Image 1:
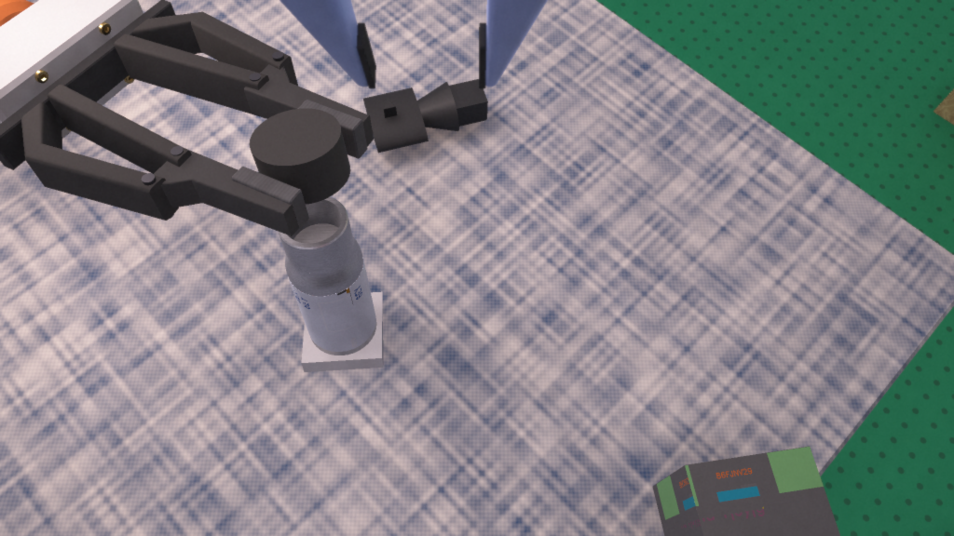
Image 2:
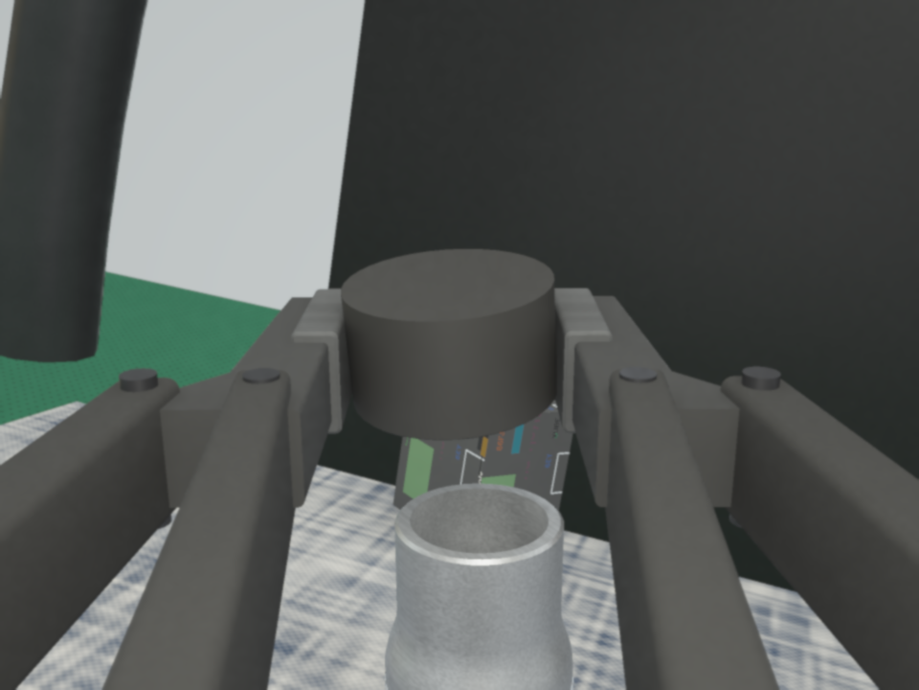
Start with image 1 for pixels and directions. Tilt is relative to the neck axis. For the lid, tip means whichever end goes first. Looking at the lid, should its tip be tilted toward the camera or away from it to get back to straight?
away

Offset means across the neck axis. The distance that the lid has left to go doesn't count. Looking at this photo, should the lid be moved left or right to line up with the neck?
It should be moved left.

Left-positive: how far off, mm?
-3 mm

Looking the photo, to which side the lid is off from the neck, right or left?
Right

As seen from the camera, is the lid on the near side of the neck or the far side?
far
